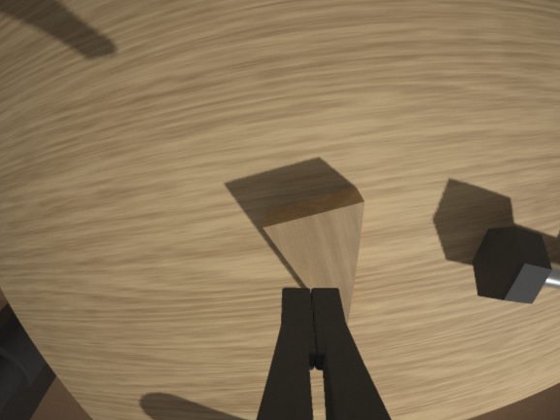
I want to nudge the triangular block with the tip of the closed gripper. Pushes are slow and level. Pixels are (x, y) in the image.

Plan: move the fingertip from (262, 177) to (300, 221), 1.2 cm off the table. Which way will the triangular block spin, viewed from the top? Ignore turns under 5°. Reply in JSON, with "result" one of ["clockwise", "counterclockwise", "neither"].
{"result": "neither"}
